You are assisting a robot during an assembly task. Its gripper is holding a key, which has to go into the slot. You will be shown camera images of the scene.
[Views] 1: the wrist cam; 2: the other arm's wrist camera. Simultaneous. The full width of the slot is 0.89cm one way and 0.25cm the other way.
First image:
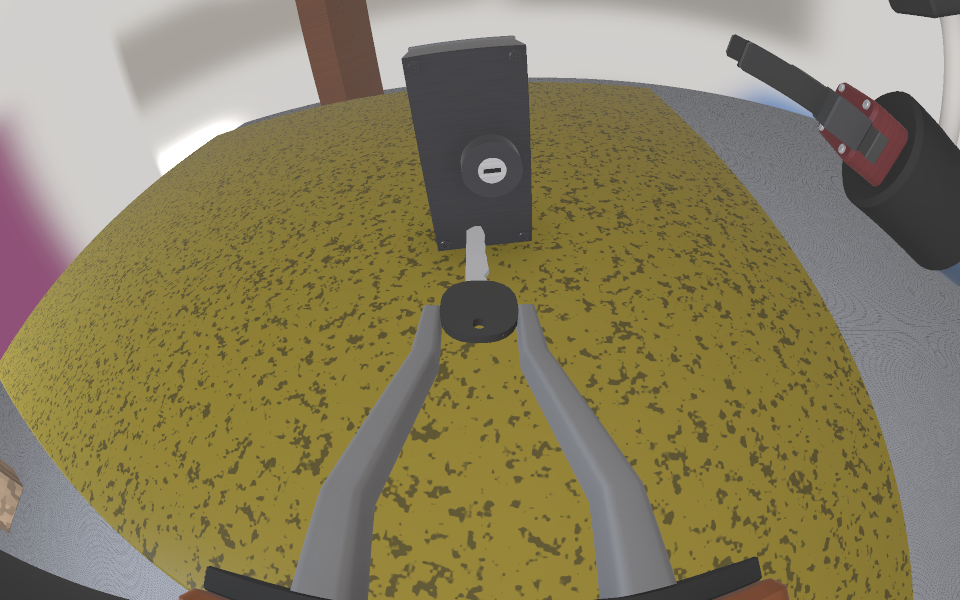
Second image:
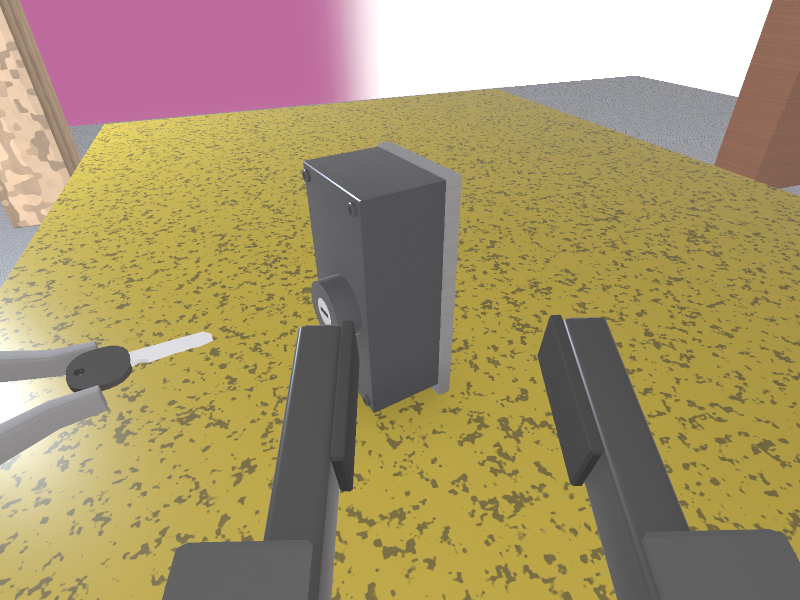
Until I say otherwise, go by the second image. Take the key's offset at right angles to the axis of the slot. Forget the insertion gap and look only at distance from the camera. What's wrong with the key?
Too far from the camera.
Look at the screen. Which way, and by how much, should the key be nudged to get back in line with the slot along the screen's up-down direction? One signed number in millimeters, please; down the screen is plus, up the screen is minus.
+5.7 mm
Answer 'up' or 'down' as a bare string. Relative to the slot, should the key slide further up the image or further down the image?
down
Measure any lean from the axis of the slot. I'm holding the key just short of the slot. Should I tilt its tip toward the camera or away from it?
Away from the camera.
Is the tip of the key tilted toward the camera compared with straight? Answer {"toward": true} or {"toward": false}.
{"toward": true}
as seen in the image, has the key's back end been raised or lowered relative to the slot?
it's been raised.
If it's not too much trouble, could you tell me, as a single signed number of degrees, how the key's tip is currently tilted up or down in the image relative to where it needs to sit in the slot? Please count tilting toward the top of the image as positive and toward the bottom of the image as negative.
-3°
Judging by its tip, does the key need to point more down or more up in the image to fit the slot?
up
